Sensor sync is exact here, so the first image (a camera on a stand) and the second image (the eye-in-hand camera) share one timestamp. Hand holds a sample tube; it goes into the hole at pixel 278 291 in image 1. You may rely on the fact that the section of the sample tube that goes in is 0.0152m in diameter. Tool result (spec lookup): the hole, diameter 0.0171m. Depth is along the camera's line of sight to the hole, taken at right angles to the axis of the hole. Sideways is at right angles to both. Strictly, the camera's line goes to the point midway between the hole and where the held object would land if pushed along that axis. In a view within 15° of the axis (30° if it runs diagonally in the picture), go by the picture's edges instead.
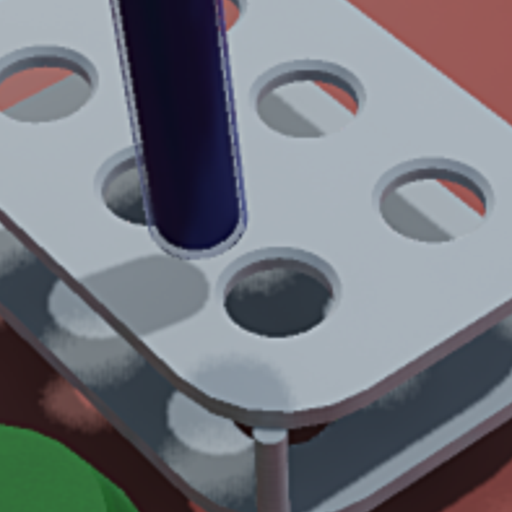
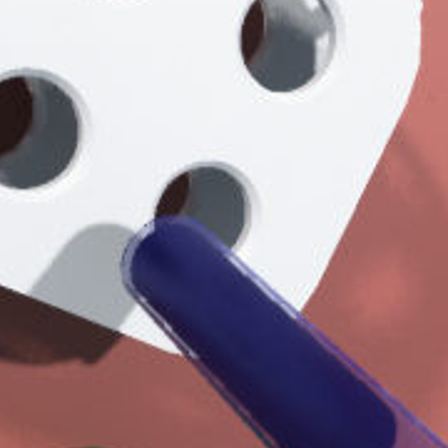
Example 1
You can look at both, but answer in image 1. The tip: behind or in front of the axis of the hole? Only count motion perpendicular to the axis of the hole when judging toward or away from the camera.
Behind

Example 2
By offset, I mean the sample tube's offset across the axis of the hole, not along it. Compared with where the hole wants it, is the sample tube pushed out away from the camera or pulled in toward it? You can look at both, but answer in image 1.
Pushed out

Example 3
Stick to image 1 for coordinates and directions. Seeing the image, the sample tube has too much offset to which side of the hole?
The left

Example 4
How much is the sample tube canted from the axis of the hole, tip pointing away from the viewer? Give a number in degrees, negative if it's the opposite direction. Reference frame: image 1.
8

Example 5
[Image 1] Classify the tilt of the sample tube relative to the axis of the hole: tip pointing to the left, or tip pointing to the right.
Right

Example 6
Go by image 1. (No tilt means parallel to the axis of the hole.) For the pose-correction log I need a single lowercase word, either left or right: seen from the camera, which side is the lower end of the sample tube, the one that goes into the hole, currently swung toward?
right
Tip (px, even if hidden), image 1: (198, 223)
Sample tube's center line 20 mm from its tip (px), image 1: (186, 139)
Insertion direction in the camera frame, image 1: [0.01, 0.69, 0.72]
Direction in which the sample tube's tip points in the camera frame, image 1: [0.05, 0.58, 0.81]
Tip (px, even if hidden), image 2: (166, 260)
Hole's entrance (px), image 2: (207, 221)
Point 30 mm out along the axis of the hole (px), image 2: (288, 267)
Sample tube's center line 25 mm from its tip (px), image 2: (236, 330)
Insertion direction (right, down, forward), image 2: [-0.49, -0.35, 0.80]
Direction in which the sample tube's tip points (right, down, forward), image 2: [-0.50, -0.48, 0.72]
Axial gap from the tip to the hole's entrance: 12.5 mm
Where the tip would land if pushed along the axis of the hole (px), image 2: (137, 240)
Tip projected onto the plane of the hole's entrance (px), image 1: (202, 281)

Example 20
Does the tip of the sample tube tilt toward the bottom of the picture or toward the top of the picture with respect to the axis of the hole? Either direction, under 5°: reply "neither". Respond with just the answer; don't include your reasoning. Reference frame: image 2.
Up

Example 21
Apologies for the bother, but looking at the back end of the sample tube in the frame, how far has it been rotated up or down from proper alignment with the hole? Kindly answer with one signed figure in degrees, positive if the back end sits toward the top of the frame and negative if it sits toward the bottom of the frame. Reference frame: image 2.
-6°
